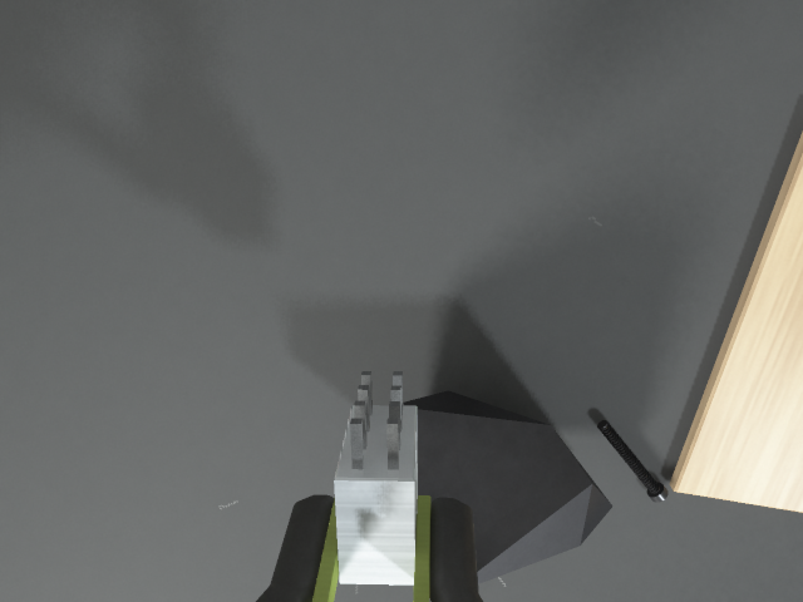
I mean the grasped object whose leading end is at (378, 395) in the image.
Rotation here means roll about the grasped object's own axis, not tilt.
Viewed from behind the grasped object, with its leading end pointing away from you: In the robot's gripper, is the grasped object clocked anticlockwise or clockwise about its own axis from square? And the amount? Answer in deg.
0.8° clockwise
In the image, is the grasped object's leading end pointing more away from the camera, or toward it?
Toward
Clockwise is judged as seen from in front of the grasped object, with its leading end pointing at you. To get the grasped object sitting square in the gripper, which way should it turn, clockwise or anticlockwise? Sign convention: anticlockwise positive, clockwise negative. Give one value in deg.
-0.8
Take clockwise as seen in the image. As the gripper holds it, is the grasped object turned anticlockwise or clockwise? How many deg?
0.8° anticlockwise
